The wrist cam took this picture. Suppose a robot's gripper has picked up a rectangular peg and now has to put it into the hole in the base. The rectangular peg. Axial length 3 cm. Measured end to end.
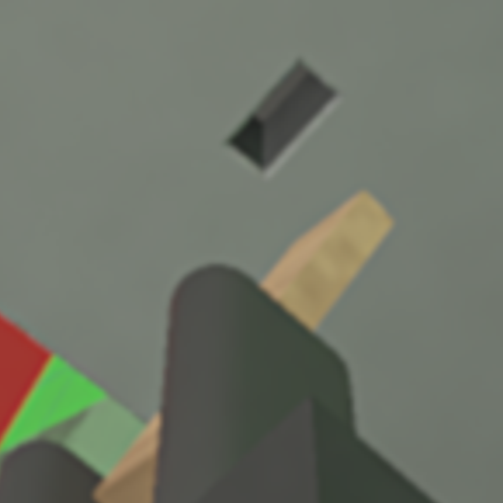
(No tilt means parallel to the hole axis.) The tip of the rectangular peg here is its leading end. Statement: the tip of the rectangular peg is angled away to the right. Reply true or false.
true
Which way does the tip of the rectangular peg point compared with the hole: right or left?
Right
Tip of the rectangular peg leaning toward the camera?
Yes
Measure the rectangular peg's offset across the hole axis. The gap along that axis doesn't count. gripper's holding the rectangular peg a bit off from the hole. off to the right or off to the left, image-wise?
to the right
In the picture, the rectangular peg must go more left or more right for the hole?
More left
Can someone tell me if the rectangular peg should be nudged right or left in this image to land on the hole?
It should be nudged left.
